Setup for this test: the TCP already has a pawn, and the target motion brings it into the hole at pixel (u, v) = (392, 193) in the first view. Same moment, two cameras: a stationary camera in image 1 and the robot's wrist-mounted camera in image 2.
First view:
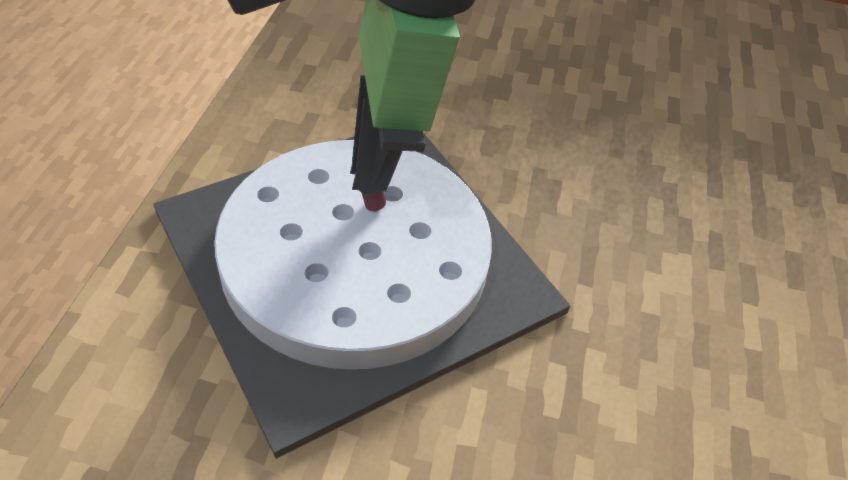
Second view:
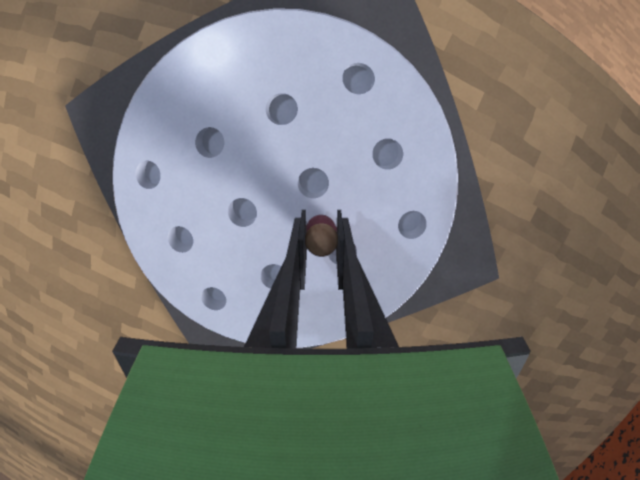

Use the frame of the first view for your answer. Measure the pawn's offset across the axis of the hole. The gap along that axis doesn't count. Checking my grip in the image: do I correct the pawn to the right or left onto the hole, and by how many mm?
Right, 10 mm
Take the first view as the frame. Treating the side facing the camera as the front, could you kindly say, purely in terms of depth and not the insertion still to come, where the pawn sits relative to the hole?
In front of it
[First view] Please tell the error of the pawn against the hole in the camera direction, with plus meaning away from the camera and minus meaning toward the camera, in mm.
-12 mm
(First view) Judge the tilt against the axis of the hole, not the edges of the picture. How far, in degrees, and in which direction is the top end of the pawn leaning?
12° to the left
